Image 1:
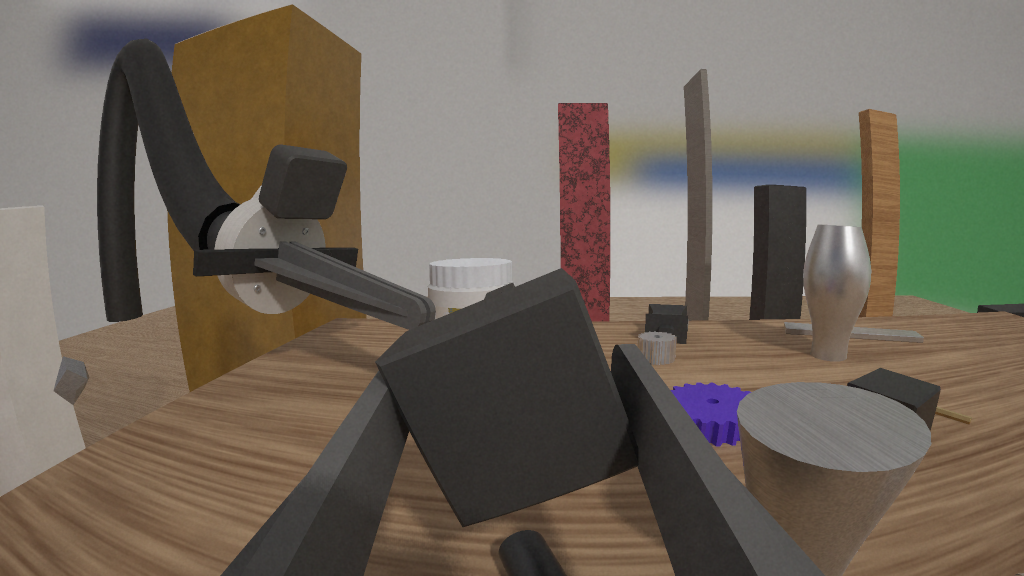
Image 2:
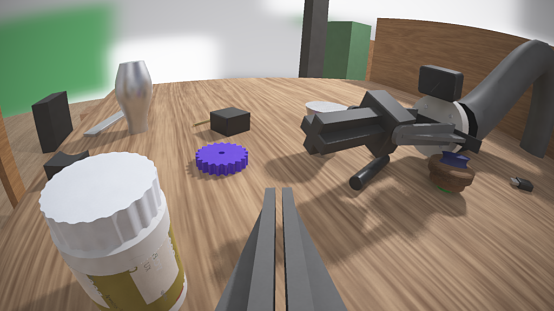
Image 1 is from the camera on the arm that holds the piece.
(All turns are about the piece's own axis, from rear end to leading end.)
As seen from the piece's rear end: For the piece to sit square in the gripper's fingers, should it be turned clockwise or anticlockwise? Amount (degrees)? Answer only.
Clockwise, 21 degrees
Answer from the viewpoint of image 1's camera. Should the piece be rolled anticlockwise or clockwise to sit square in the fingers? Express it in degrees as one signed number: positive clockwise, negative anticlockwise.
21
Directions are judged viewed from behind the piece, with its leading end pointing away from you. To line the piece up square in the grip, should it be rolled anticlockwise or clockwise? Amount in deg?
Clockwise, 21 degrees
